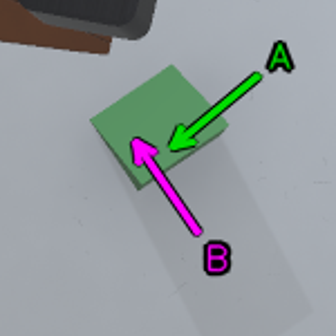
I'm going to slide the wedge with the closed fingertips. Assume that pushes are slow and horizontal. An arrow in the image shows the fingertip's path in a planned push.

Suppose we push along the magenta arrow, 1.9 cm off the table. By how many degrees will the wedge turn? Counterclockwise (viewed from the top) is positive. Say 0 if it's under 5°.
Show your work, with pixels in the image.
The push goes from (197, 232) to (136, 142).
In the image, it goes mostly up.
The center of mass is at (163, 134).
The push's line passes left of the center of mass.
Pushing up, left of the center of mass, turns it clockwise.
Answer: -56
